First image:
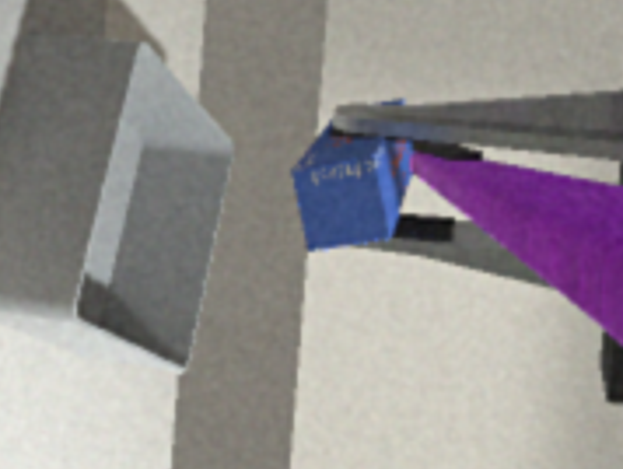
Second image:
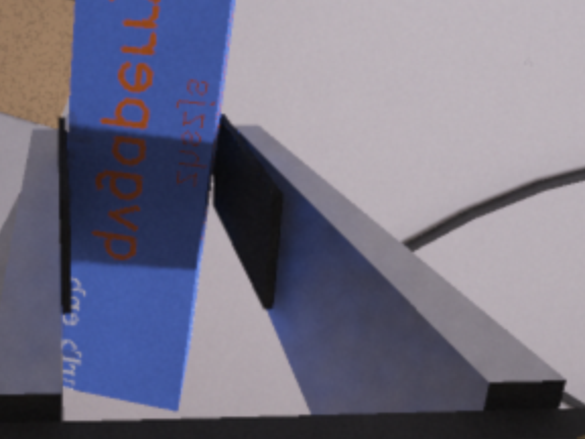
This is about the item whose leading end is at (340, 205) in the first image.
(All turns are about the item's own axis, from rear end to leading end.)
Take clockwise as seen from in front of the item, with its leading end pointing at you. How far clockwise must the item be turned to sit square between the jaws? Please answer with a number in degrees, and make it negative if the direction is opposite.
+15.5

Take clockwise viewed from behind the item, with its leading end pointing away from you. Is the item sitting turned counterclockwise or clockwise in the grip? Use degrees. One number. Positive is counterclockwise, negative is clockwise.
-15.5

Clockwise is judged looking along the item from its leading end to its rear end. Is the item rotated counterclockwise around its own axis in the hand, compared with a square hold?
yes
